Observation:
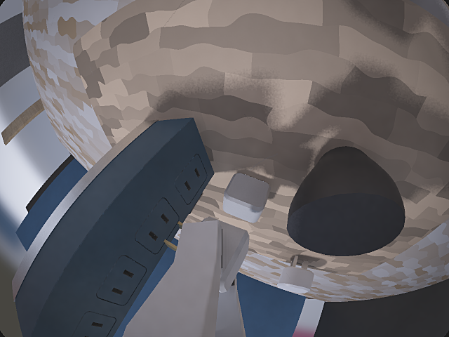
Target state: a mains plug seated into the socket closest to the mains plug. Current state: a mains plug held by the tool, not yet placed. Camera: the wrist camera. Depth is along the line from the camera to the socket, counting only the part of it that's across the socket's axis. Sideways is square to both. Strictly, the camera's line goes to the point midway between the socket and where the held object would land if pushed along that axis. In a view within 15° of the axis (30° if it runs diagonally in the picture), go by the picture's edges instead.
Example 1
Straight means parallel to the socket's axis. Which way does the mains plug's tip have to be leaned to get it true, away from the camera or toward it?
Away
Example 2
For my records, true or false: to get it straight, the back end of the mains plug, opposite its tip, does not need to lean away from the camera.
True
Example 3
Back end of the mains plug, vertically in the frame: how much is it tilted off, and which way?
4°, down
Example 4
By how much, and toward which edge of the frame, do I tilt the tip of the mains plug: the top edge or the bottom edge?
4° toward the bottom edge
